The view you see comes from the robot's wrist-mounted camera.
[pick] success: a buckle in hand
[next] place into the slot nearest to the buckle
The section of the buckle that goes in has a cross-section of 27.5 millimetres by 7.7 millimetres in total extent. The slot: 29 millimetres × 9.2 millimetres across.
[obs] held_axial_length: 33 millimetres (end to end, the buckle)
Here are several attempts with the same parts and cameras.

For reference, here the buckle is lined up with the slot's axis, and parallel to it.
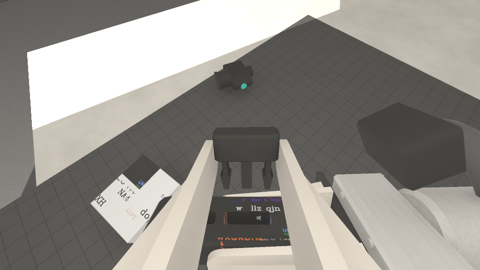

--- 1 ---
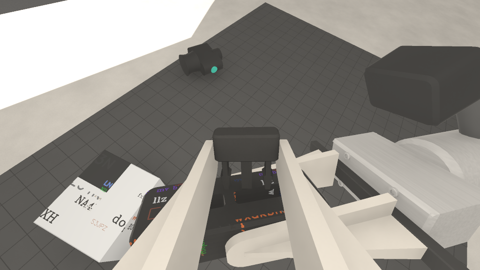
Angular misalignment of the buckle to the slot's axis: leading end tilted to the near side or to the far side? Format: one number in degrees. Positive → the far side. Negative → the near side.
0

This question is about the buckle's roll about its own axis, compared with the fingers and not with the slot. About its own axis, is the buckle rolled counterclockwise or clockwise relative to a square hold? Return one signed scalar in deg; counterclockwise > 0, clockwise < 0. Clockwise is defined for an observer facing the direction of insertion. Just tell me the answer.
0

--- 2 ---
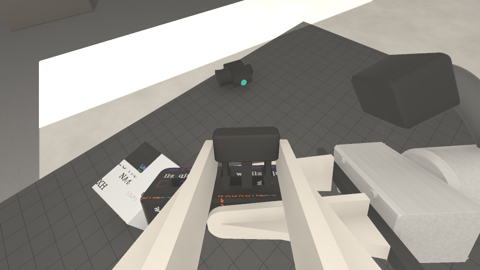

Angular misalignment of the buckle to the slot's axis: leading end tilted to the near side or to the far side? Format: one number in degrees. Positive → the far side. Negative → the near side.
5

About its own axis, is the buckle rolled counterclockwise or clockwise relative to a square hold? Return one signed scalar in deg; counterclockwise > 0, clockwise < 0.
2

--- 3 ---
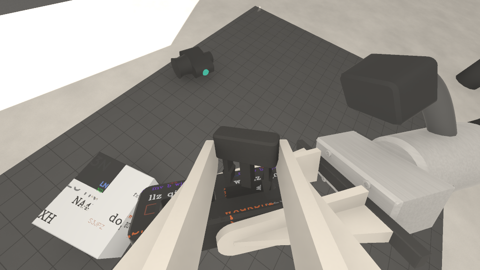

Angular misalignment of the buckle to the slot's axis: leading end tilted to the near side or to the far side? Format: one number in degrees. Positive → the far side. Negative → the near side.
6

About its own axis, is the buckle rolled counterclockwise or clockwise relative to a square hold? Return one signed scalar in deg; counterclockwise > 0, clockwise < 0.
-18

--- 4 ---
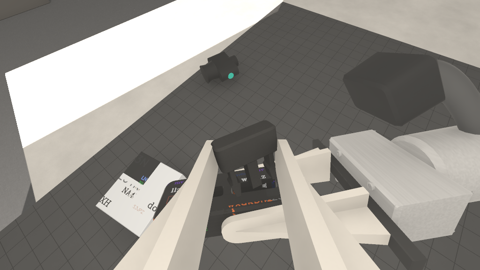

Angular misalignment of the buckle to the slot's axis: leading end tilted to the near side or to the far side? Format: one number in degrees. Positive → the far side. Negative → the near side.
3

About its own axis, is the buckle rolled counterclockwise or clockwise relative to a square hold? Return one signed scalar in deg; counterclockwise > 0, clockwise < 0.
25

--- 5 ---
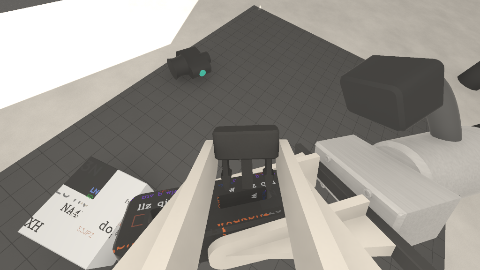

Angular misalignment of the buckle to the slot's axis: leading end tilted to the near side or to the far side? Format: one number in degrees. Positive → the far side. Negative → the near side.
-7

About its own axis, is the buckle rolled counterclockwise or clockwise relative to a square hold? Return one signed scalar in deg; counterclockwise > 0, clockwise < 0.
0
